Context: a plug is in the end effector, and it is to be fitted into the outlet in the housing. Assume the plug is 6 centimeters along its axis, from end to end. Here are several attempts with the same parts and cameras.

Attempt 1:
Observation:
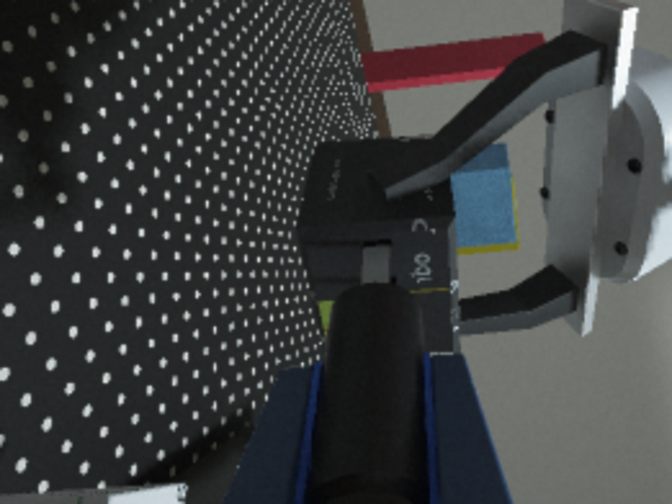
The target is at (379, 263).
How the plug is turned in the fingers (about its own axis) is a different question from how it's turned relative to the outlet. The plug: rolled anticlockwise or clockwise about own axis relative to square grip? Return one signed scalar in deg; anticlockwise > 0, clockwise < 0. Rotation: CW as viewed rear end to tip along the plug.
0.0
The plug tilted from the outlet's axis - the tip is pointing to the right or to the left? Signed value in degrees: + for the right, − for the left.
0.1
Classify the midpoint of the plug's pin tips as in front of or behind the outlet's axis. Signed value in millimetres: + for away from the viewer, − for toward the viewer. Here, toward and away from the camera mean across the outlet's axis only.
-0.1
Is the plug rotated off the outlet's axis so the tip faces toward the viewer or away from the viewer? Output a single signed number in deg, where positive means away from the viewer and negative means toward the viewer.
-0.2
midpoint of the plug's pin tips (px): (379, 266)

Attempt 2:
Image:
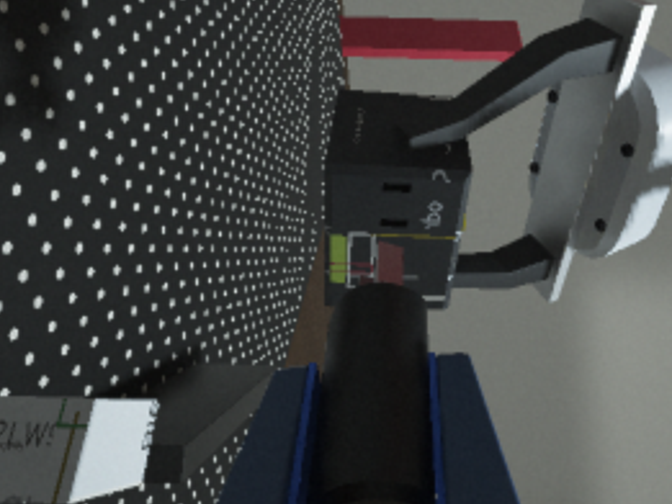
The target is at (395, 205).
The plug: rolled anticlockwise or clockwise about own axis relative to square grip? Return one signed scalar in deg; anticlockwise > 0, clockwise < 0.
-27.0
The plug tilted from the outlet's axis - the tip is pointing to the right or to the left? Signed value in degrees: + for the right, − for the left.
0.0
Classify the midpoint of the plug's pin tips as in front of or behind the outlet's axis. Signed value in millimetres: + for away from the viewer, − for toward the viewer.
3.2
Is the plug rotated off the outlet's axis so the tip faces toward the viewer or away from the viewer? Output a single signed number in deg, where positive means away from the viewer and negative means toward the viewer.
0.0
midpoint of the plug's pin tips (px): (380, 262)

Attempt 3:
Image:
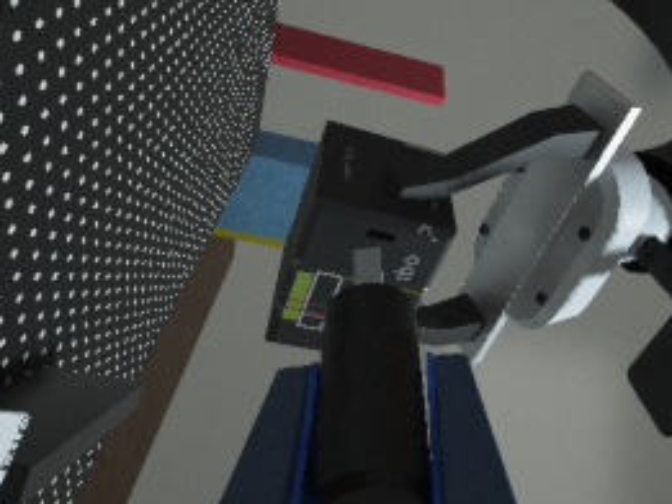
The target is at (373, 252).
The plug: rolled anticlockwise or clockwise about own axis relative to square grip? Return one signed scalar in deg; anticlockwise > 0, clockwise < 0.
0.0
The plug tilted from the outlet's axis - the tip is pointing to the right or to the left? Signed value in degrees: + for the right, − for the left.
-1.3
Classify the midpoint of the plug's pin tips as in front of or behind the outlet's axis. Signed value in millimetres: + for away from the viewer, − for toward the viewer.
-3.2
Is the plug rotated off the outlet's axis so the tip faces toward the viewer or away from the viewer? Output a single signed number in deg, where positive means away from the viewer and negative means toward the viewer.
1.6
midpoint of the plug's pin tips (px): (370, 268)

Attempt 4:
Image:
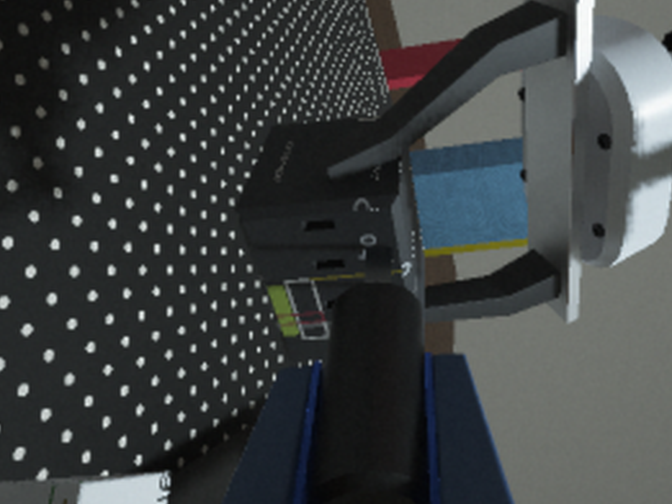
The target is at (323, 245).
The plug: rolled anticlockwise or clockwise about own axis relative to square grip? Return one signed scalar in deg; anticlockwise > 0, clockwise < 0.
-5.2
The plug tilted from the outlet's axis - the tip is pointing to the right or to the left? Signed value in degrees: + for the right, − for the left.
-1.9
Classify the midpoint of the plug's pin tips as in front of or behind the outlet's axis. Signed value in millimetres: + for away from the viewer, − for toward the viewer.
4.6
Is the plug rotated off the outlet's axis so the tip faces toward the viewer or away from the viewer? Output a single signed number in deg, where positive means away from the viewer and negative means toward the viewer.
0.8
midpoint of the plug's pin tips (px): (379, 266)

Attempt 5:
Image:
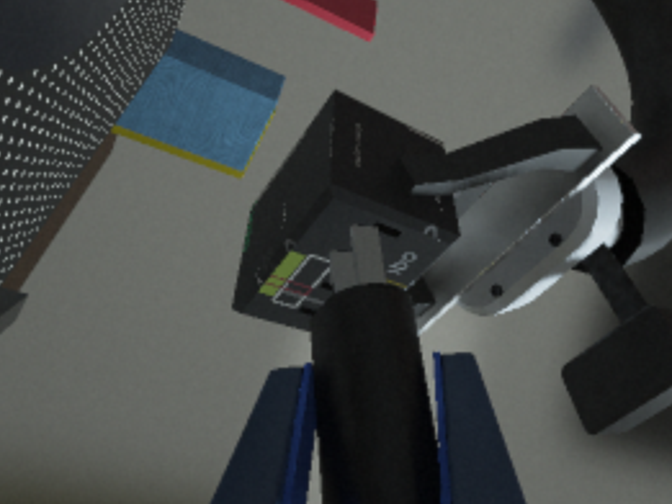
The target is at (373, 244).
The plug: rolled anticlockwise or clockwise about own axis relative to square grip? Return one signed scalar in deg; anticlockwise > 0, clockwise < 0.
-31.7
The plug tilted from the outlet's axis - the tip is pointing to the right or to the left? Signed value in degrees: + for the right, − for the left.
-6.1
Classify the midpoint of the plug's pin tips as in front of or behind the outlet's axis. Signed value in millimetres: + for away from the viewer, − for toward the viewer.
-10.8
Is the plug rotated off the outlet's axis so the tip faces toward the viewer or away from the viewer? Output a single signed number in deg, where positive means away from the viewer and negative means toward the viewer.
-14.4
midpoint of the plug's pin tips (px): (352, 239)

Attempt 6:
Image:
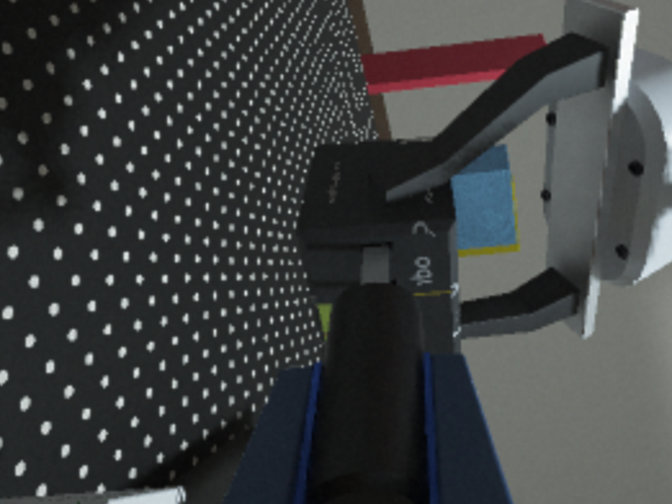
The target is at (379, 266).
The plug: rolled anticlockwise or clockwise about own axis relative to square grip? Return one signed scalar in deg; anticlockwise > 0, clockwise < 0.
0.0
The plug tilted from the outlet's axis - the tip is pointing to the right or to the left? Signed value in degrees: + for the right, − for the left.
0.0
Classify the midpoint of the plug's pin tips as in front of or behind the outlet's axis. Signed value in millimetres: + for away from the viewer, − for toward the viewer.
0.0
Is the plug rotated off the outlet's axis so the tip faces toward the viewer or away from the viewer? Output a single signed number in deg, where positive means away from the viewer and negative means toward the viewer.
0.0
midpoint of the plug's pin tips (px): (379, 266)

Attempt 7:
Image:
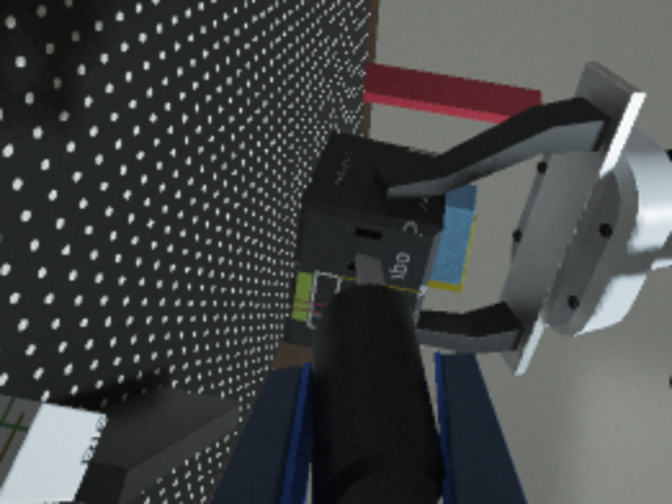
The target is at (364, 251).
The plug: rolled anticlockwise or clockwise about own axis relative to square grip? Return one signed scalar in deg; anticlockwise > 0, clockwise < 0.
-29.7
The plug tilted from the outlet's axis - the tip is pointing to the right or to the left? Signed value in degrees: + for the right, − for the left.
-12.4
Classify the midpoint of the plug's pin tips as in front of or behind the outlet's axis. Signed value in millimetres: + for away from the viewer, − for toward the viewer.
-3.7
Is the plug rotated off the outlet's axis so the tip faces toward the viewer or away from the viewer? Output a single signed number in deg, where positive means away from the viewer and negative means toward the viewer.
6.0
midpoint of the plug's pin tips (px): (357, 277)
